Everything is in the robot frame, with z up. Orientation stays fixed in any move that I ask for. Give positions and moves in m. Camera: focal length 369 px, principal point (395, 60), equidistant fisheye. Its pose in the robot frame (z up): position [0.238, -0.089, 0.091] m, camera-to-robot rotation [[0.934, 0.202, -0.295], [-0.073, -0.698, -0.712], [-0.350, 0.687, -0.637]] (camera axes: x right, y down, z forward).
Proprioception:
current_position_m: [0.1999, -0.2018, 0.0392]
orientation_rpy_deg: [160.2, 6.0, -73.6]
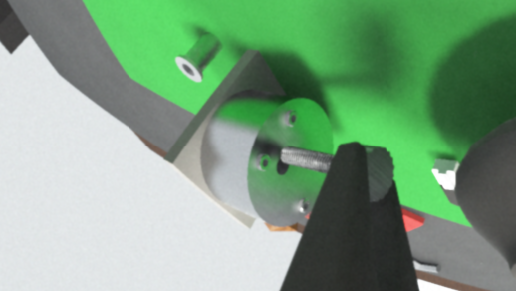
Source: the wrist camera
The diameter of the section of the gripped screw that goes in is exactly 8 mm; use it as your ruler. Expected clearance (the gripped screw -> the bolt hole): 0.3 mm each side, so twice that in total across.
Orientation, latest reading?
[160.2, 6.0, -73.6]
